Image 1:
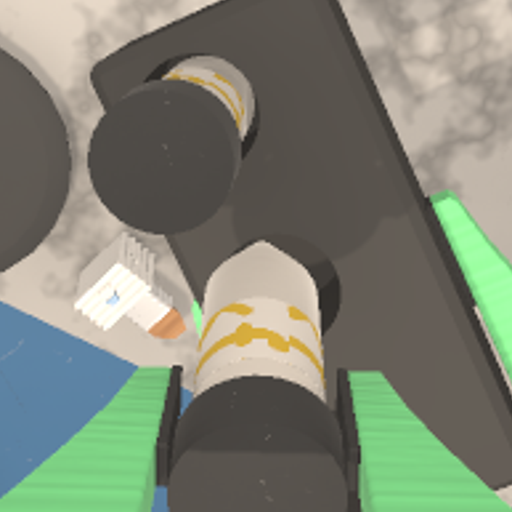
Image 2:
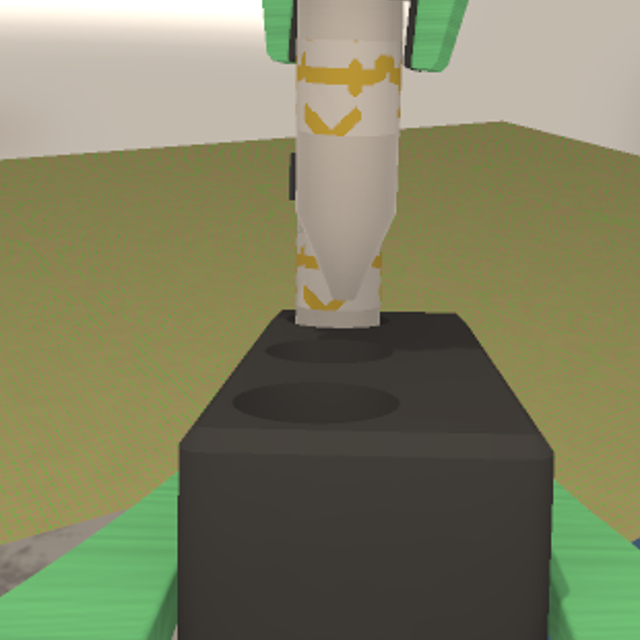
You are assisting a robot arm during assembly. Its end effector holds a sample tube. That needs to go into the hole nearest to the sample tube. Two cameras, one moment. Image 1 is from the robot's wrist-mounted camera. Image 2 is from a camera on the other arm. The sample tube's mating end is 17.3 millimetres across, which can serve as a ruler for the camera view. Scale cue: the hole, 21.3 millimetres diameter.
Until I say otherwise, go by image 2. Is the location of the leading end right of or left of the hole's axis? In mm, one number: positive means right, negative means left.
2
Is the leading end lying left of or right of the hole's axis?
Right
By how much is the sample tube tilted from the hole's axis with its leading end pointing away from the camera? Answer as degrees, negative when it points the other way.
10
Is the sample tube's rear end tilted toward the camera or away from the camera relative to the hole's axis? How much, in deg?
Toward, 10°
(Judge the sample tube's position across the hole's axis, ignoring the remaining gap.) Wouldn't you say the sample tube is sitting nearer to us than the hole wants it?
No
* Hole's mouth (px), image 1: [279, 292]
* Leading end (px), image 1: [262, 253]
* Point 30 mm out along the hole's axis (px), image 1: [263, 364]
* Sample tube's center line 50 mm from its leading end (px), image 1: [258, 443]
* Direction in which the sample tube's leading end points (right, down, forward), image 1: [0.01, -0.36, 0.93]
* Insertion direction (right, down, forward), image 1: [0.10, -0.20, 0.97]
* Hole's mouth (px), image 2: [329, 350]
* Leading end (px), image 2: [343, 297]
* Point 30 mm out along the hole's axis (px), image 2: [333, 169]
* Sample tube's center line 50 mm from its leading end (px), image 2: [350, 4]
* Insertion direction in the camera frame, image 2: [-0.02, 1.00, 0.07]
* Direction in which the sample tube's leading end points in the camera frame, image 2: [-0.03, 0.97, 0.25]
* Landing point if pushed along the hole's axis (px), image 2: [343, 340]
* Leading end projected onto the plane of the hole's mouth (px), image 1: [266, 239]
